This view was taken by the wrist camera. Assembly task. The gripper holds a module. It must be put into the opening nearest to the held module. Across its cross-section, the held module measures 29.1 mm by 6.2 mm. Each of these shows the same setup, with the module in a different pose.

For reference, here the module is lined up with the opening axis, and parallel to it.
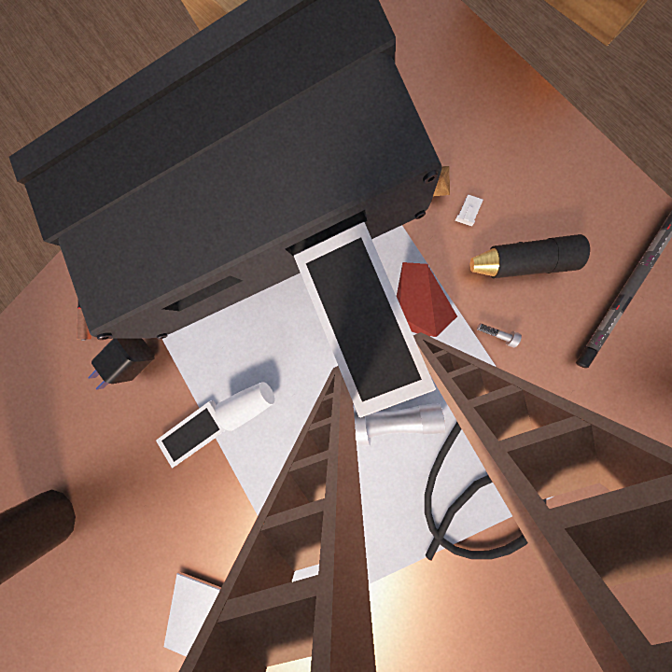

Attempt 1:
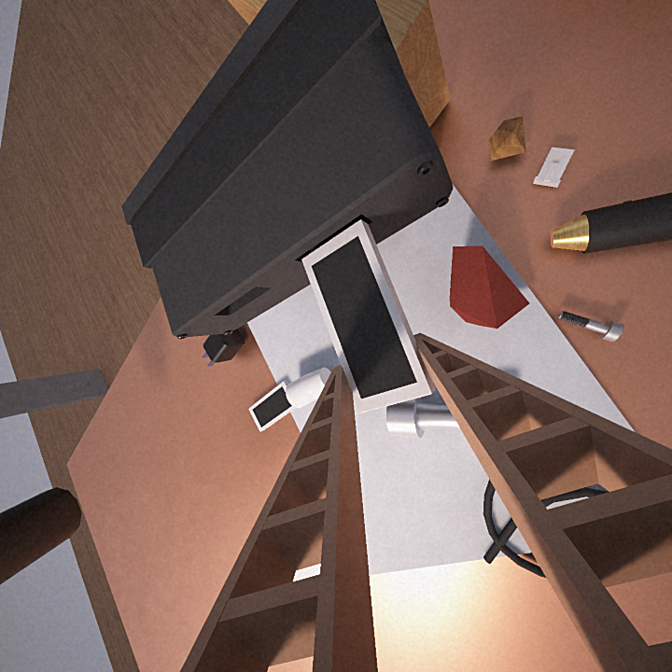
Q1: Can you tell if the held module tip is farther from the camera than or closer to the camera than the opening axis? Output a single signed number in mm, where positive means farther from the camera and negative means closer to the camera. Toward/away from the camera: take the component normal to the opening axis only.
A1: 0.0
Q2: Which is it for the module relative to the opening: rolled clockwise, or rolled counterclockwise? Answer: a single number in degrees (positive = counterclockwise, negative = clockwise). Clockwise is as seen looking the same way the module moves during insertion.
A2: 0
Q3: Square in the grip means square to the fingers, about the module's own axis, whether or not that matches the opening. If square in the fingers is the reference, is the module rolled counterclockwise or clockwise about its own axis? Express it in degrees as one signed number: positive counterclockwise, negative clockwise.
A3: 20
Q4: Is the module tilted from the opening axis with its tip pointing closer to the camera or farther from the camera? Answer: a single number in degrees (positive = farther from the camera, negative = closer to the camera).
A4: 0
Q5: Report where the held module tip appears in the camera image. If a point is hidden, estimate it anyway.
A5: x=333, y=241
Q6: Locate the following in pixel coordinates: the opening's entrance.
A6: x=332, y=241

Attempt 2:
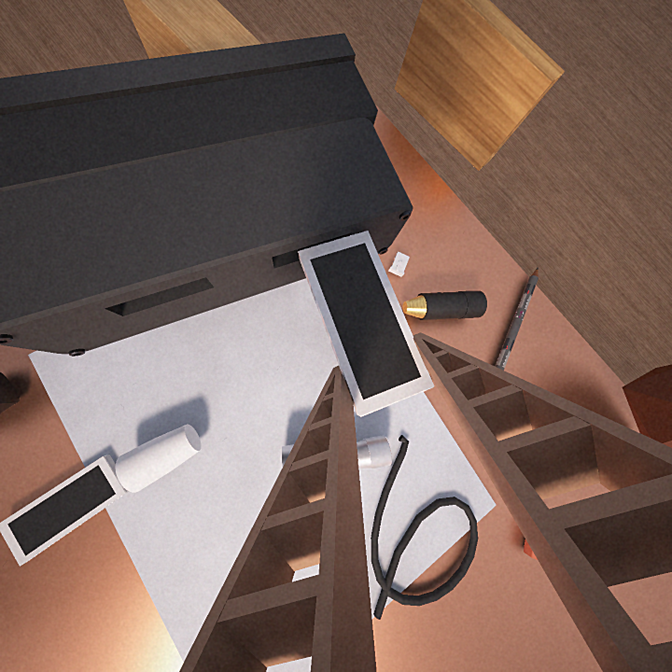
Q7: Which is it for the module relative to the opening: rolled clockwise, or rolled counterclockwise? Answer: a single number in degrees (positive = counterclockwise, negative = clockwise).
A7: 4
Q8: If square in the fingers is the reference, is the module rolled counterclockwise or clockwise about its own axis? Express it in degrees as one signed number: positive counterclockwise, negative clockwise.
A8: -18
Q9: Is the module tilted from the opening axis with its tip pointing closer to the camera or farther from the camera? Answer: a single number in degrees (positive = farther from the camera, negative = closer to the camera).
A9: 3
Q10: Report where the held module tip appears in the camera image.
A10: x=333, y=244
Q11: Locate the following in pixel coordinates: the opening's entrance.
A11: x=312, y=250

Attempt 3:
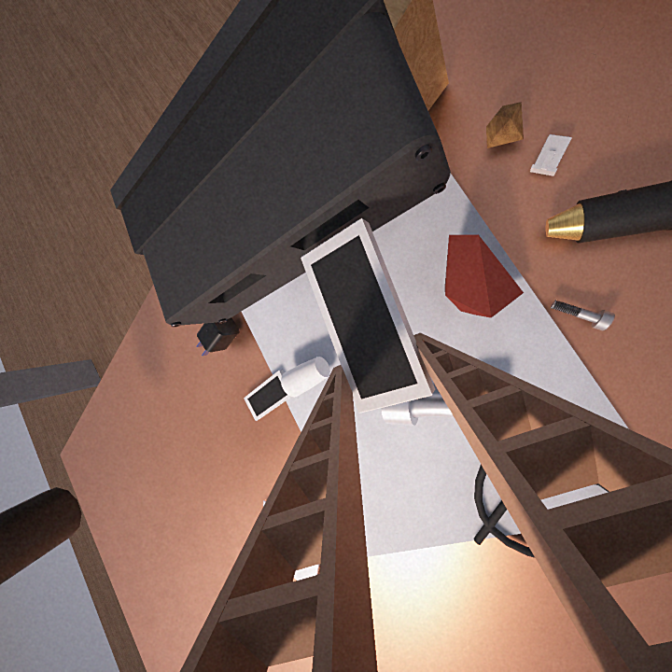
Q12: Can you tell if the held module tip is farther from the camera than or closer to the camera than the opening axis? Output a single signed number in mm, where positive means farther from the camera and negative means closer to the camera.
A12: -0.3
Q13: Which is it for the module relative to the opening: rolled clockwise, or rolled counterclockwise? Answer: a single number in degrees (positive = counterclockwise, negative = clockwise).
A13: 0
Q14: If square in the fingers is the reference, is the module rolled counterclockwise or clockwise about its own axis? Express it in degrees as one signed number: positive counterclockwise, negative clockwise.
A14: 20
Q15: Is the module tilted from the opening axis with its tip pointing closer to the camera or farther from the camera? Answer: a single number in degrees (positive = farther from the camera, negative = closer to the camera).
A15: 0
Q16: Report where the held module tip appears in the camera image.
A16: x=333, y=240
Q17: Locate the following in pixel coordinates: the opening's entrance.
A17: x=328, y=227

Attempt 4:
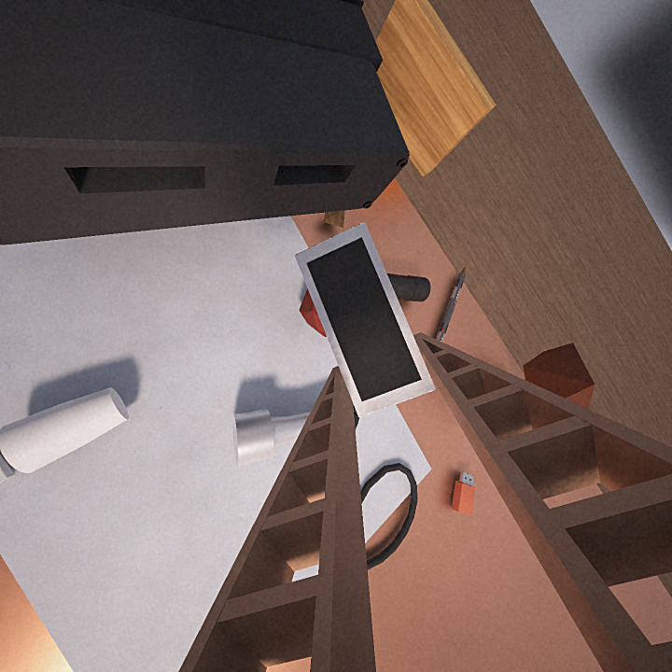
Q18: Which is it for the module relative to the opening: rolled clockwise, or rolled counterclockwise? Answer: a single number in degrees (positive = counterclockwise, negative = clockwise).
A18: 37
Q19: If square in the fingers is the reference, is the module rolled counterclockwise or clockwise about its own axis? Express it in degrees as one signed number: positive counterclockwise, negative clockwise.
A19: 0
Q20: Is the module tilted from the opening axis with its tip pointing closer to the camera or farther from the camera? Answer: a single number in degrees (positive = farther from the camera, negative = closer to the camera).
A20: 2
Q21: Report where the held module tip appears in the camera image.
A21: x=330, y=241
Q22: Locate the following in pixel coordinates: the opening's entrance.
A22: x=315, y=174

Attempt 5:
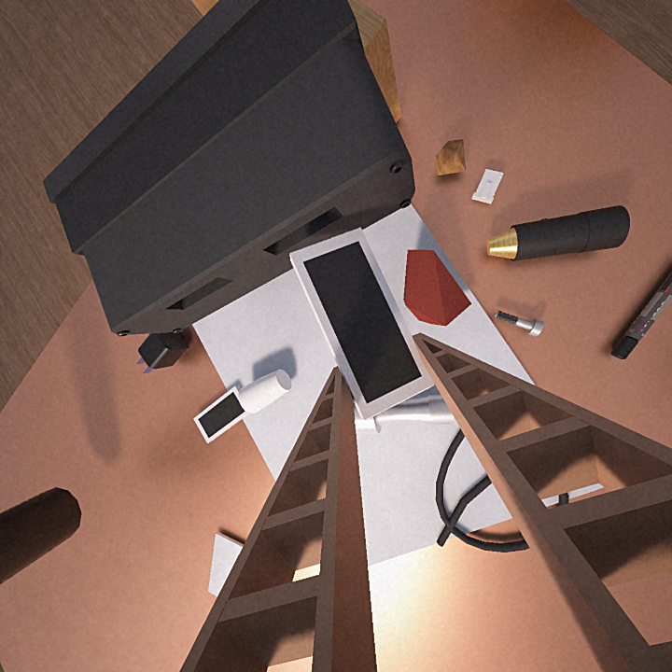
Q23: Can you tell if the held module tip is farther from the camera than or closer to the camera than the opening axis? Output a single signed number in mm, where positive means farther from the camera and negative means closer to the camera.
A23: -1.5
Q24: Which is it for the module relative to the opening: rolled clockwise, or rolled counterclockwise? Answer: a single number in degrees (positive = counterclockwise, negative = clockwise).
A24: -28
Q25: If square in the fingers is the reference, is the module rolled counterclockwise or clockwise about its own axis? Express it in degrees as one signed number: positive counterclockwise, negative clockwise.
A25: -19
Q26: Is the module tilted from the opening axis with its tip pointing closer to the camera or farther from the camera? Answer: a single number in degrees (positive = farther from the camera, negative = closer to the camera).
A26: 0
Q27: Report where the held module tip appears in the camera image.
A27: x=325, y=243
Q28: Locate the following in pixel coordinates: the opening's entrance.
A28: x=302, y=233

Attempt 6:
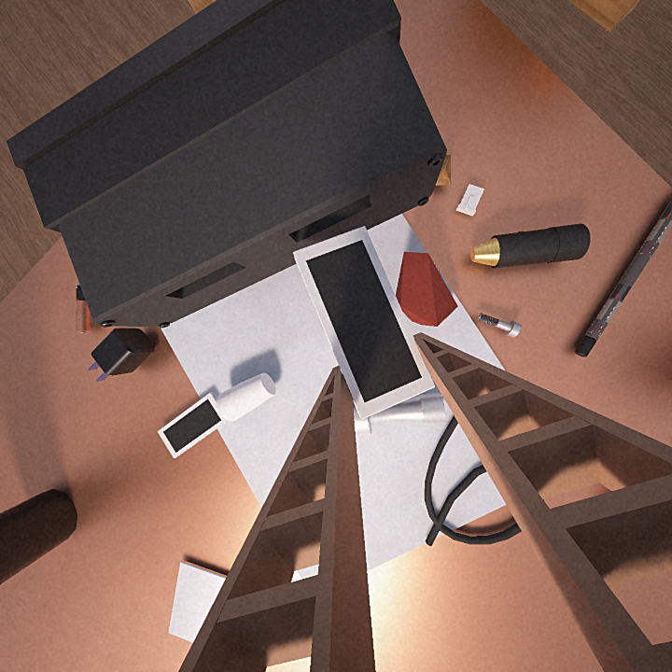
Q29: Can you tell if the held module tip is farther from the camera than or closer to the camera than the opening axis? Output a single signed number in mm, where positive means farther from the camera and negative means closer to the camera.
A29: 0.4
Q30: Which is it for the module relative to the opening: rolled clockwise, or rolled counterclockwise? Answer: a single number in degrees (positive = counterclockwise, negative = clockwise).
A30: -15
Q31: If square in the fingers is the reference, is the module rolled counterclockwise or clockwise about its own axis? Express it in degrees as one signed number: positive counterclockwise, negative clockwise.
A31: -15
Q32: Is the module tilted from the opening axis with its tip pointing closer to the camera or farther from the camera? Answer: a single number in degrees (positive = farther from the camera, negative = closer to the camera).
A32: 2
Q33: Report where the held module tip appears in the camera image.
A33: x=328, y=241
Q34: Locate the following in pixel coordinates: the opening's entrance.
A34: x=330, y=220

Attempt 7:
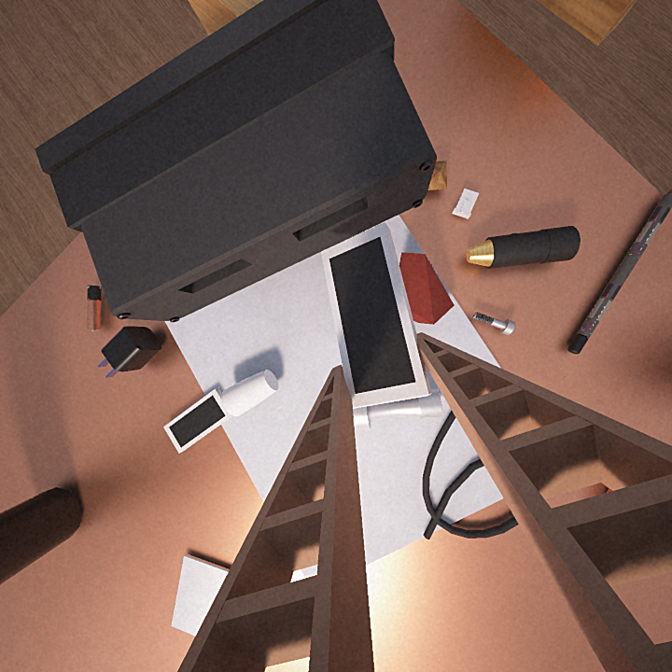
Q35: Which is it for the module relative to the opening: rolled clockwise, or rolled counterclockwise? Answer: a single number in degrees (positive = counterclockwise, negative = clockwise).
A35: 15
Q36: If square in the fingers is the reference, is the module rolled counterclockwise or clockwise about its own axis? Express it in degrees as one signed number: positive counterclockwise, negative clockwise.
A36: 14
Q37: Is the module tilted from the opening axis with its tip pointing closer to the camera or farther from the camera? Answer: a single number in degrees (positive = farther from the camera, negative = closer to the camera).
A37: 11
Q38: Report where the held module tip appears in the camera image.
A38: x=354, y=240
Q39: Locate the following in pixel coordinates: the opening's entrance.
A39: x=330, y=220
